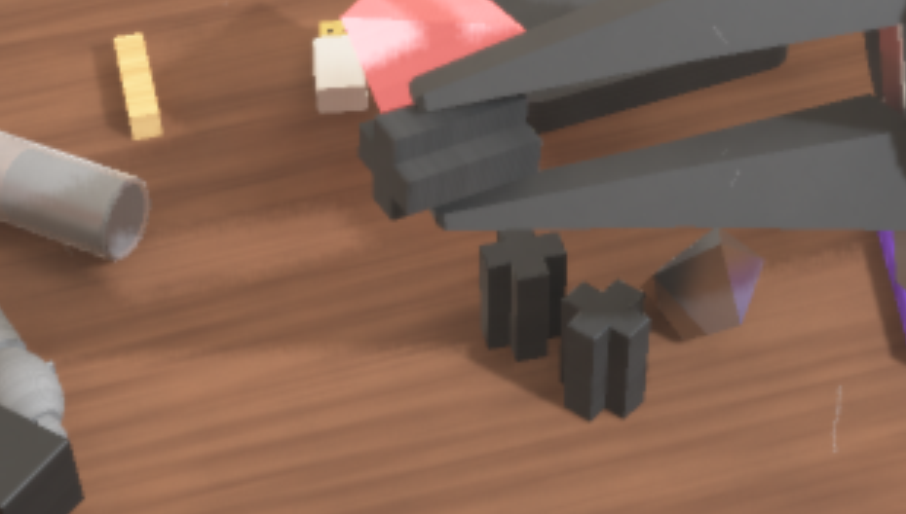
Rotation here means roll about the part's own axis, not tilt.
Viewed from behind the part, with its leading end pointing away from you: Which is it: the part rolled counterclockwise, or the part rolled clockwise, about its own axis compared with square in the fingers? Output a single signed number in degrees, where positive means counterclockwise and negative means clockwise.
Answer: +24
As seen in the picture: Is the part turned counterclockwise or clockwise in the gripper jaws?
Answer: Clockwise
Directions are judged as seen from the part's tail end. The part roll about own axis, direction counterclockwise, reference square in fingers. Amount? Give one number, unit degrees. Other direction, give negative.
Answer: +24
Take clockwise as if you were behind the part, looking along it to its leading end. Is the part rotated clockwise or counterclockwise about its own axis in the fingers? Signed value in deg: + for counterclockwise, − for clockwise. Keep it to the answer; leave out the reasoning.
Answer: +24
